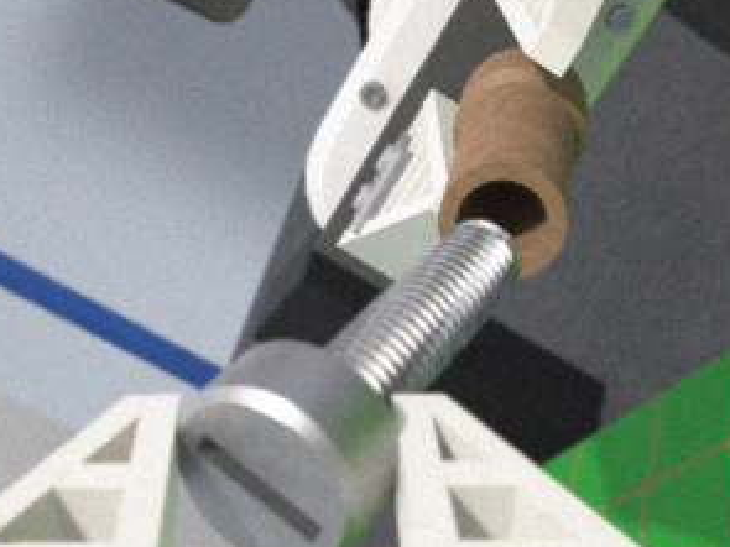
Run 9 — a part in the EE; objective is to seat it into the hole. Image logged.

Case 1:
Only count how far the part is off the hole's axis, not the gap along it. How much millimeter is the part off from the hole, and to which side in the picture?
1.4 mm to the left
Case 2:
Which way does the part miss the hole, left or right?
left
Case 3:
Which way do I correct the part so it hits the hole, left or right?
right
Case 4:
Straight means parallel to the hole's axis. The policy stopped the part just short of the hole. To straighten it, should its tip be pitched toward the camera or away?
Its tip should be pitched away from the camera.
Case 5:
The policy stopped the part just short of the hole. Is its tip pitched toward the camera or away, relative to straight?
Its tip is pitched toward the camera.
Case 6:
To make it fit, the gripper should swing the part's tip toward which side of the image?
Left
